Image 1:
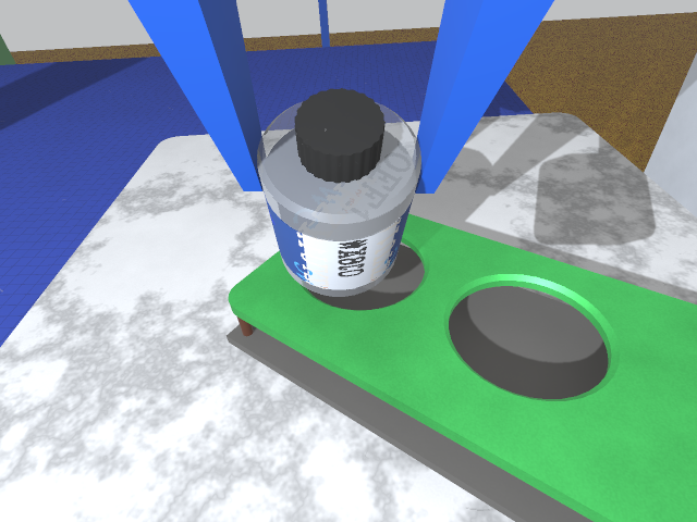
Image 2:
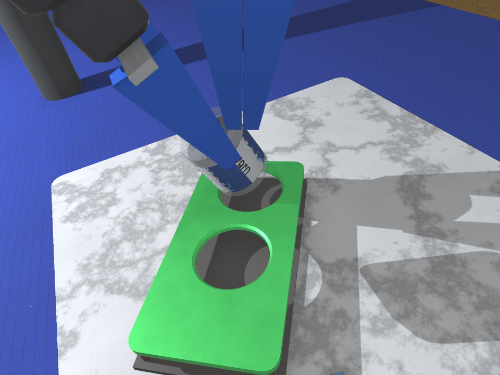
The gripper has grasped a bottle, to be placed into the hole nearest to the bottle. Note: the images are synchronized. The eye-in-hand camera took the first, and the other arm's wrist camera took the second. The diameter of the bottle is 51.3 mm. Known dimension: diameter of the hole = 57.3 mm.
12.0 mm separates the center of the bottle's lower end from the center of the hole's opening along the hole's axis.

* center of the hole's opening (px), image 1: [362, 261]
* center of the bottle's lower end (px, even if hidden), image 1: [338, 244]
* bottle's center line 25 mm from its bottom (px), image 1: [339, 212]
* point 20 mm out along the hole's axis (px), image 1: [360, 226]
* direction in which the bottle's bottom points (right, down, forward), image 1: [-0.02, 0.44, 0.90]
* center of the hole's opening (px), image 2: [250, 187]
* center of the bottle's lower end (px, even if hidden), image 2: [242, 172]
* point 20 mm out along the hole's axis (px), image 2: [247, 170]
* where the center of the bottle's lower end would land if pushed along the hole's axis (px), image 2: [244, 182]
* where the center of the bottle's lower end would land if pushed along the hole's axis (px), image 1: [340, 264]

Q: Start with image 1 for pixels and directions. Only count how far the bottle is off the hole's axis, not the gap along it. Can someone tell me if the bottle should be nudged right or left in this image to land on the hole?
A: It should be nudged right.

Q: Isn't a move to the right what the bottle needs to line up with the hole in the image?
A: Yes

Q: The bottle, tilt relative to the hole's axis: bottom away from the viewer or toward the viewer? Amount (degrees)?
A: 24° away

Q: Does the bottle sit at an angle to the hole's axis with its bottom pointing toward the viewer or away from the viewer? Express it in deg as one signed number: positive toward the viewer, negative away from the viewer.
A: -24

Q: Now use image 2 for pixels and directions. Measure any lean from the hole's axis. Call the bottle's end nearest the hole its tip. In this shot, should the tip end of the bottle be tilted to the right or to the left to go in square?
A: It should be tilted to the left.

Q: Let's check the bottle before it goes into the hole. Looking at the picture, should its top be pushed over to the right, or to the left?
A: Right
